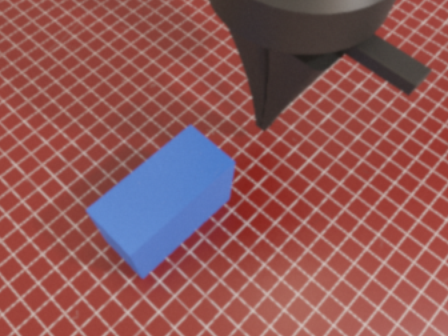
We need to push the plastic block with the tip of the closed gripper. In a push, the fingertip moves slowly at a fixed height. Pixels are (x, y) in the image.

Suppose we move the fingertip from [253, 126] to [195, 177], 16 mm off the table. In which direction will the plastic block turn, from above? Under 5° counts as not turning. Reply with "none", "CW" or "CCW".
none
